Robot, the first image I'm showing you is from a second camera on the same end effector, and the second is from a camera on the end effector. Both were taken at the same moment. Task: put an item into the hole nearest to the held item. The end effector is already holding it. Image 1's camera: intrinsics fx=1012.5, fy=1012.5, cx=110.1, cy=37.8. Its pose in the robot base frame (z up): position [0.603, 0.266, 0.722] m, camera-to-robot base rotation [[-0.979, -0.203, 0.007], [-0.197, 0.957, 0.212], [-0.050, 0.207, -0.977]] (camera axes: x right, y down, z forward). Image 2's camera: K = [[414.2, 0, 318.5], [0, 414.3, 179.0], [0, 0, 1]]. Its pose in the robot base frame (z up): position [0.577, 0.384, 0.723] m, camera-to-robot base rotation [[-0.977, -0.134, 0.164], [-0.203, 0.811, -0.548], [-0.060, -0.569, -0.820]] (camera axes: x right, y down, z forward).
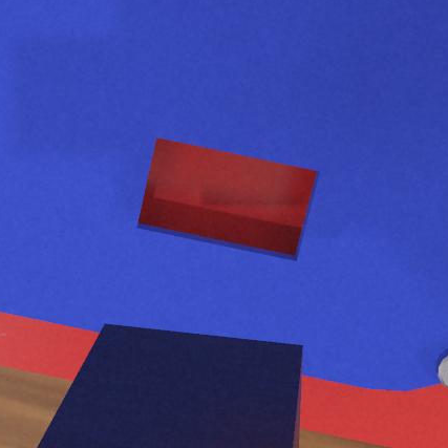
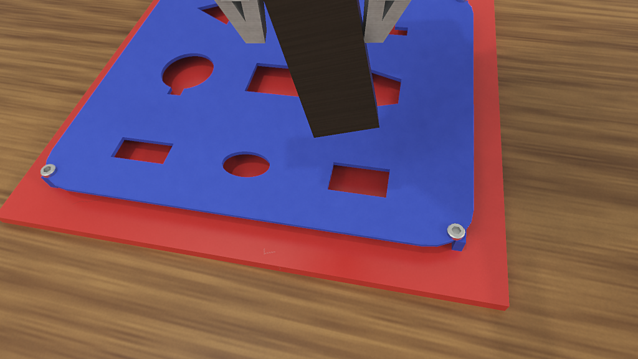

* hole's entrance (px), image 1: [227, 200]
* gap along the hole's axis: 32.6 mm
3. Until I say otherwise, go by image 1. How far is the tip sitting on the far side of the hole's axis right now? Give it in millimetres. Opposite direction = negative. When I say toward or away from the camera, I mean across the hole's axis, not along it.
3.5
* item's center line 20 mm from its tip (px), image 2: [329, 59]
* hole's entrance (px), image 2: [358, 179]
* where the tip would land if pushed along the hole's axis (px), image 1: [190, 232]
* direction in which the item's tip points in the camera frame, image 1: [0.23, -0.15, 0.96]
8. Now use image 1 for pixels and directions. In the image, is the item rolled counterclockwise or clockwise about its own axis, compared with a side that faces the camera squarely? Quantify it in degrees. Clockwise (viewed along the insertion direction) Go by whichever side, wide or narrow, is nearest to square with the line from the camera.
13.8° counterclockwise
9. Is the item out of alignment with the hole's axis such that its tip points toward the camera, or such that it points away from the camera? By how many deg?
4.2° away
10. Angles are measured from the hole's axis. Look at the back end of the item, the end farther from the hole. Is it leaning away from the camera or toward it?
Toward it
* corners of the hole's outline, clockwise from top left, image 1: [156, 137], [320, 171], [296, 261], [136, 227]
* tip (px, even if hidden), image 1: [201, 381]
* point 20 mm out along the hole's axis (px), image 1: [240, 274]
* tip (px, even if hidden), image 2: [346, 121]
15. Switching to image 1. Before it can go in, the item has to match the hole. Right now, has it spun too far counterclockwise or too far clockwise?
counterclockwise
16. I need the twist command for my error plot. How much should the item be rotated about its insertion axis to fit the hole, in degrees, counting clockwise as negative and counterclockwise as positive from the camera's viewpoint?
-11.4°
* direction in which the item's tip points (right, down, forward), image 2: [0.24, 0.59, 0.77]
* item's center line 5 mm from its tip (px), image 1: [192, 410]
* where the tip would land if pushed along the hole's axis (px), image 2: [346, 189]
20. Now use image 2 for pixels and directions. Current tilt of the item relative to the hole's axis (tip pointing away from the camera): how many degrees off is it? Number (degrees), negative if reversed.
-2.3
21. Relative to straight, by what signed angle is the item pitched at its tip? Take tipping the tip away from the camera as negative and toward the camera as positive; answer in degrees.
+2.3°
